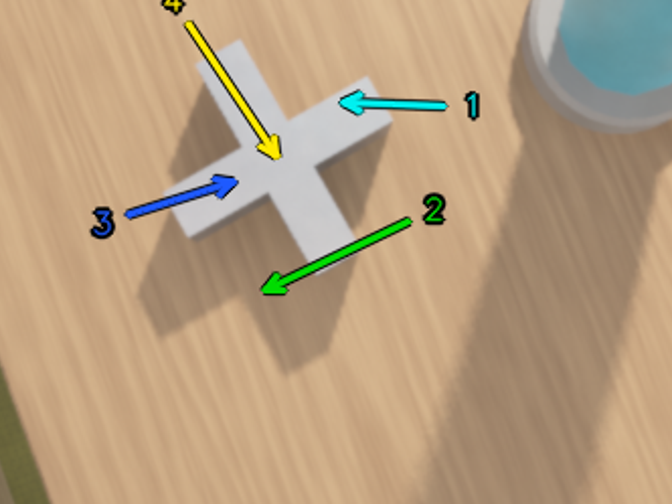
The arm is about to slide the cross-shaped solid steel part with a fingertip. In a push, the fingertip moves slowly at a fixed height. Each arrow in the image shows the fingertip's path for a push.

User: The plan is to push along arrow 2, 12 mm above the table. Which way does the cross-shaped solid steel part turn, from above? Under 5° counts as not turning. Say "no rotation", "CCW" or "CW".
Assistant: CW
